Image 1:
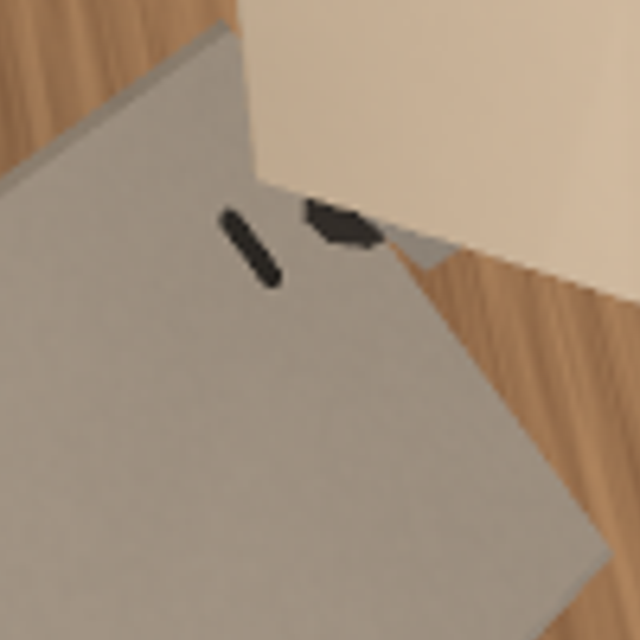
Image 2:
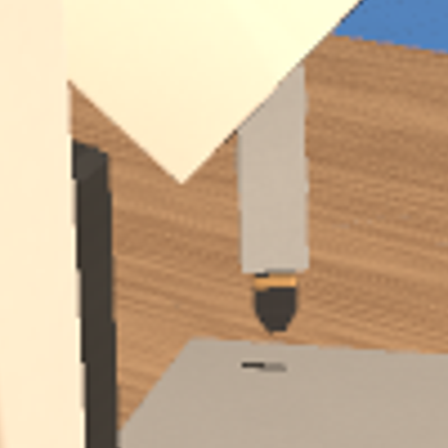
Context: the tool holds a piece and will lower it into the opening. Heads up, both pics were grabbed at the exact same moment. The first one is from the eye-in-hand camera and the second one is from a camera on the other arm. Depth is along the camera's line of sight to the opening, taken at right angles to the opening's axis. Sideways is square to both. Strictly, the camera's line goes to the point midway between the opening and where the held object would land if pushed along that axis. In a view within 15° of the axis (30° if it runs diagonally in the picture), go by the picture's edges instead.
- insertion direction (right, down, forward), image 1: [-0.65, 0.37, 0.67]

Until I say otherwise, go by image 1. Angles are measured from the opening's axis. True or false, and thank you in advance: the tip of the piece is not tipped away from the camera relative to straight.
False

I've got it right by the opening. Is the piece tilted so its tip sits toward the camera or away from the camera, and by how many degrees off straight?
Tip away from the camera, 13°
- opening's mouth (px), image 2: (263, 366)
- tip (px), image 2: (276, 331)

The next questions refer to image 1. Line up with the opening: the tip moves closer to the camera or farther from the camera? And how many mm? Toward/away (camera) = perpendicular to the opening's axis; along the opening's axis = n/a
closer, 1 mm

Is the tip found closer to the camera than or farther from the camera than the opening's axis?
farther
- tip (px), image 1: (319, 227)

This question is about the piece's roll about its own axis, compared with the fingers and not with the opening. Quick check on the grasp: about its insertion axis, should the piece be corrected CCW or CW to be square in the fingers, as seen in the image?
CW

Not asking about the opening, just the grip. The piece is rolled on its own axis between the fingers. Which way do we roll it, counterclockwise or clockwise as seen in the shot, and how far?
Clockwise, 15°
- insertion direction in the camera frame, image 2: [-0.01, 0.97, 0.23]
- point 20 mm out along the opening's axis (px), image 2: (265, 150)
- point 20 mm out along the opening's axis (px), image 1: (542, 63)
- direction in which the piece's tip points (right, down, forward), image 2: [0.03, 0.90, 0.44]
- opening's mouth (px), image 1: (251, 248)
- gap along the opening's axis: 3 mm

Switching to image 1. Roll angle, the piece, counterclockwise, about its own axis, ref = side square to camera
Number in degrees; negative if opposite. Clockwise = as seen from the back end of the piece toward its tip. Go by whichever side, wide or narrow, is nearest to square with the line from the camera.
23
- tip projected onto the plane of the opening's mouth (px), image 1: (278, 253)
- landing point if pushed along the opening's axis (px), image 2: (276, 363)
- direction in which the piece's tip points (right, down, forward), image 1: [-0.53, 0.25, 0.81]

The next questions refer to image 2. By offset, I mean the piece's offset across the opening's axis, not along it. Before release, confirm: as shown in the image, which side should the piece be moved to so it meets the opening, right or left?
Left

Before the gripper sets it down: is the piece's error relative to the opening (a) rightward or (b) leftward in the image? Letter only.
a
